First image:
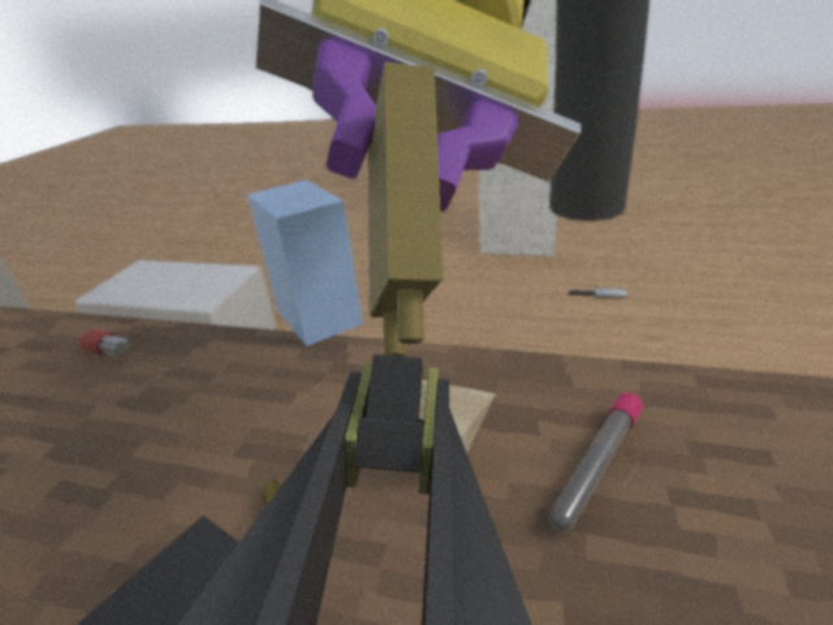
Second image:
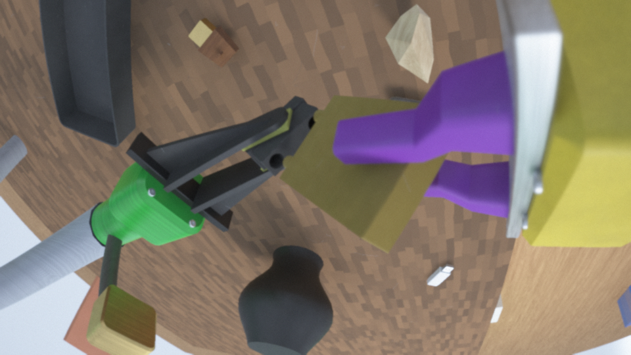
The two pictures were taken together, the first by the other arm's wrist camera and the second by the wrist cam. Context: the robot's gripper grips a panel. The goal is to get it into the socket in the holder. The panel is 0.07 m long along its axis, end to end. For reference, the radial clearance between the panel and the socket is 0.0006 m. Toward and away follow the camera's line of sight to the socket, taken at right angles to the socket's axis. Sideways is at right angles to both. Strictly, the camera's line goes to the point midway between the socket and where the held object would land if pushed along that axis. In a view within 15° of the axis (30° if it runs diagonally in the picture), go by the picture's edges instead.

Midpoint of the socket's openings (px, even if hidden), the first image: [401, 362]
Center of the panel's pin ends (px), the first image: [402, 350]
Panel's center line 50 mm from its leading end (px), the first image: [398, 174]
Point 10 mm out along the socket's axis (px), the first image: [404, 323]
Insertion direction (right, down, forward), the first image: [-0.09, 0.98, -0.17]
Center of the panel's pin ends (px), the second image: [304, 138]
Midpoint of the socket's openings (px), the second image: [296, 142]
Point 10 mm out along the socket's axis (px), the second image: [306, 148]
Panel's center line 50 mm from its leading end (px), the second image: [372, 164]
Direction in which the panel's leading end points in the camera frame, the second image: [-0.46, -0.26, 0.85]
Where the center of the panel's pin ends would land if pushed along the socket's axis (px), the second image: [300, 136]
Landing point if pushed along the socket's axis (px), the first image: [401, 363]
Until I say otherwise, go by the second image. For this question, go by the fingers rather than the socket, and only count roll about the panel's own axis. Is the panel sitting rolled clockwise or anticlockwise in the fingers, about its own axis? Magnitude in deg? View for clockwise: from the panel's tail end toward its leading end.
Clockwise, 1 deg
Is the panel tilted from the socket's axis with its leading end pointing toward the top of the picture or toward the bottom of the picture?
Down
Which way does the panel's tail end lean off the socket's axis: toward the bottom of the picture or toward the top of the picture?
Up
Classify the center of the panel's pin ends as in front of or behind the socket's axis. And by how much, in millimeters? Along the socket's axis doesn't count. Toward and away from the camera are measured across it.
Behind, 0.7 mm
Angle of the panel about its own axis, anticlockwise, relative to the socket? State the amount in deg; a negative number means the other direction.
12
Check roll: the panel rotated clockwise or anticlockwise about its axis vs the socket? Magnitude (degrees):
Anticlockwise, 12 deg
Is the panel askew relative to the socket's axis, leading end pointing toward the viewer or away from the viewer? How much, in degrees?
Away, 6 deg
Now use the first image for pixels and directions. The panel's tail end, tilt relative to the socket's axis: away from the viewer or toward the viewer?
Away
